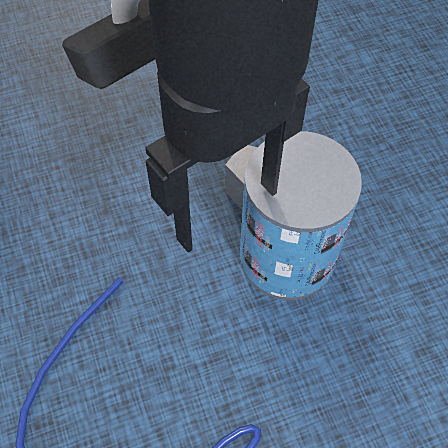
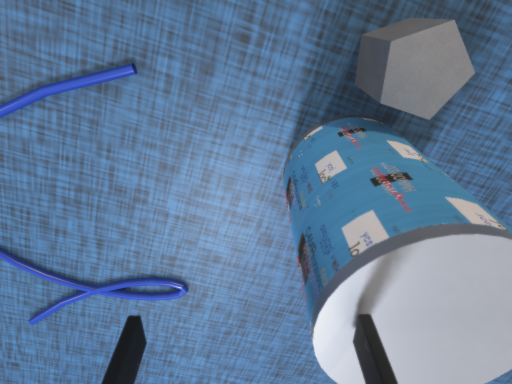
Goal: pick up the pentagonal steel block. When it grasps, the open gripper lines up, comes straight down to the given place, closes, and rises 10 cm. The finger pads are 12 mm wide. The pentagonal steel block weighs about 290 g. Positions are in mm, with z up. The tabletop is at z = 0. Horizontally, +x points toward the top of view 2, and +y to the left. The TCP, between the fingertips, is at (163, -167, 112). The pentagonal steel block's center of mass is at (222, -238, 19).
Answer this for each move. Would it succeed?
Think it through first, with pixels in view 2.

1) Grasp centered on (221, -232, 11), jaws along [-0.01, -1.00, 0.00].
Open fingertips: (322, 64) and (448, 65)
Their height above the table: 11 mm
Way in: clear.
The fingers overlap it by 28 mm from their tips.
Width at the pads: 36 mm
Once gripped, the pads press on it head-on.
Weight: about 290 g
Center of mass: (405, 66), 2 mm horizontally from the middle of where it's gripped
The pads can hold that.
Answer: Yes
